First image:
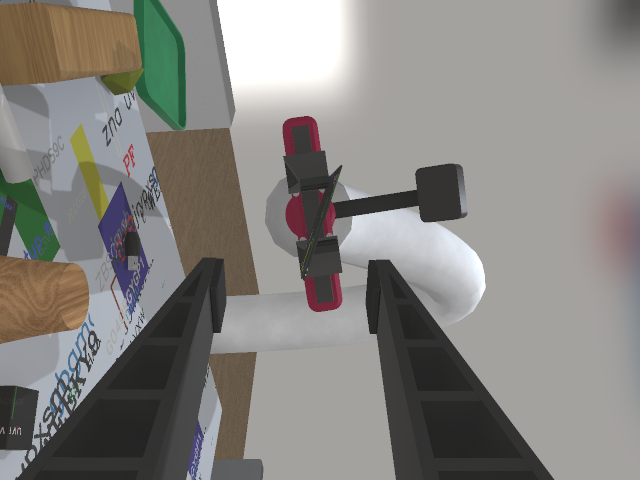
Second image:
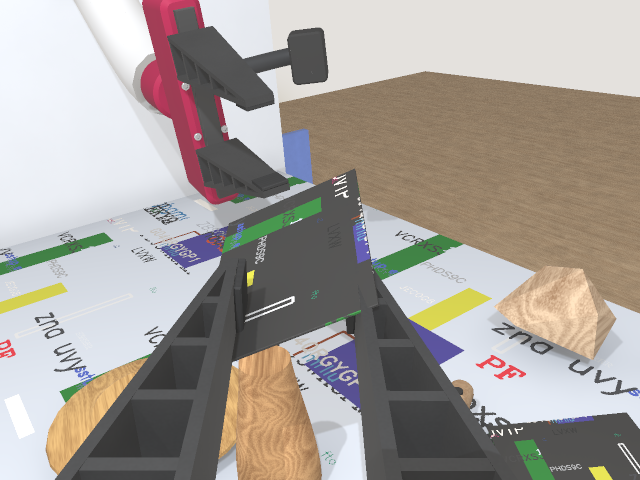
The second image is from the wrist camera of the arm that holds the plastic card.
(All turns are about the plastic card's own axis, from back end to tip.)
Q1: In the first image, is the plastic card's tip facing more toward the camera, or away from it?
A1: Toward
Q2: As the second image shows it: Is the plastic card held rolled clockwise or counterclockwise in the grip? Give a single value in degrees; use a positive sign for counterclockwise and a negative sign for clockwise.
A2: +26
